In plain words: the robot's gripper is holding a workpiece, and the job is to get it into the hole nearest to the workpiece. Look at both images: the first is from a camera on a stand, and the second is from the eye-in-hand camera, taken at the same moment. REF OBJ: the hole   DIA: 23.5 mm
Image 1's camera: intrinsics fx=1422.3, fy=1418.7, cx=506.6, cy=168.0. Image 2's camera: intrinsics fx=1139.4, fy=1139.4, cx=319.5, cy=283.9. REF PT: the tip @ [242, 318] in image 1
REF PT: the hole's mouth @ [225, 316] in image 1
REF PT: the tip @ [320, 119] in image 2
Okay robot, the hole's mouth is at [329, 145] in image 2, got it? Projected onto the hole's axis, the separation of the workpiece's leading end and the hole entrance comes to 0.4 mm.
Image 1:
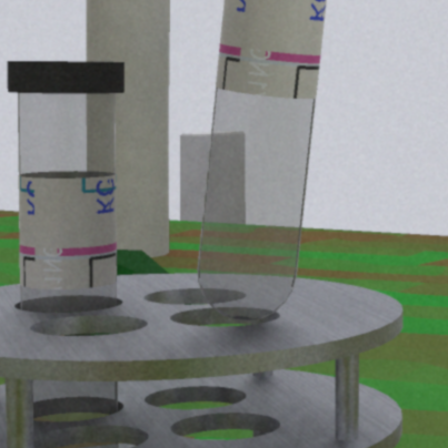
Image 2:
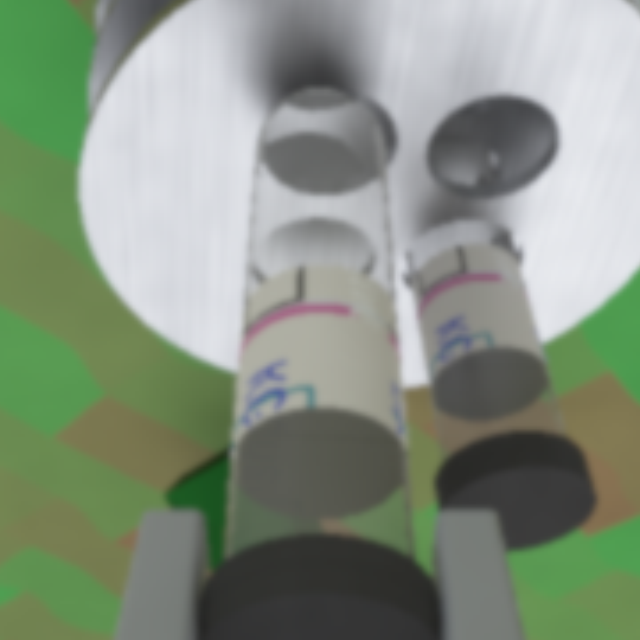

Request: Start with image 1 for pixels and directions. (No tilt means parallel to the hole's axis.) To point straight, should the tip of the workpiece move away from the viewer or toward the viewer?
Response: toward
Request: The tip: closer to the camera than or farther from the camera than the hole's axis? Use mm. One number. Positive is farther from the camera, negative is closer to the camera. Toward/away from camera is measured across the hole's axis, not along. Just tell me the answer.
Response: -5.1
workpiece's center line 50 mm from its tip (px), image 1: [266, 85]
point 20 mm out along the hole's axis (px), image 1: [225, 224]
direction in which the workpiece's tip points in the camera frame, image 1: [-0.12, 0.99, 0.11]
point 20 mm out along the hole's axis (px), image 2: [339, 227]
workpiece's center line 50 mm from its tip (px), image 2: [320, 329]
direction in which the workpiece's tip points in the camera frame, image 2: [0.00, -0.67, 0.74]
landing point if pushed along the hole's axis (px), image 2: [319, 117]
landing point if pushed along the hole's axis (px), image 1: [242, 320]
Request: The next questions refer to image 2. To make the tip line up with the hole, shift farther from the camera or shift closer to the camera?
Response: farther
